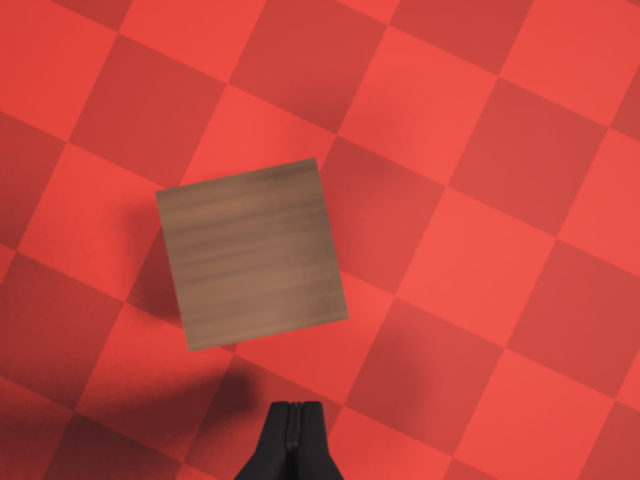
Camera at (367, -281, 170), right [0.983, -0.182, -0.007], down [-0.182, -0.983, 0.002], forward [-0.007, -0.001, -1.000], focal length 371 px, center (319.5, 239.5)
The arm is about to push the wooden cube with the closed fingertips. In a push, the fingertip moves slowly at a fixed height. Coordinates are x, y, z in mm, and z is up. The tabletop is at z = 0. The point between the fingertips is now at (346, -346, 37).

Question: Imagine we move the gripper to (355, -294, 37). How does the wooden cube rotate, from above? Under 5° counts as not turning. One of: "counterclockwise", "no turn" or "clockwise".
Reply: counterclockwise

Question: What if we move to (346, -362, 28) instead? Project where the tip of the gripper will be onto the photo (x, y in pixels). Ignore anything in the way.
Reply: (307, 456)

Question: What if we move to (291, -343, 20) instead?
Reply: (166, 423)

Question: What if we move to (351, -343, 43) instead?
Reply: (310, 425)

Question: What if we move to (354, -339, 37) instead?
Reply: (316, 402)

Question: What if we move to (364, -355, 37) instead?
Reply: (350, 442)
